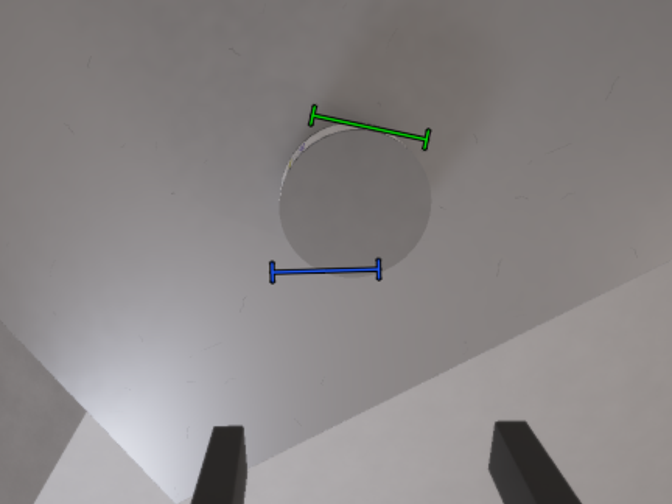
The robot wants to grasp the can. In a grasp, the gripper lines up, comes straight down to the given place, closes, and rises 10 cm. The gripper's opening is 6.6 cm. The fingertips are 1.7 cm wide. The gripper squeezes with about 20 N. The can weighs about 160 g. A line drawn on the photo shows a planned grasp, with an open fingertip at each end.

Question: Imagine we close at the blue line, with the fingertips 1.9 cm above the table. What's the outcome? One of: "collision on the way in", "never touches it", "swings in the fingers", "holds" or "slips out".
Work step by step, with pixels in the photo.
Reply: Open fingertips: (272, 272) and (378, 269)
Way in: a finger hits the can at (382, 267).
Answer: collision on the way in
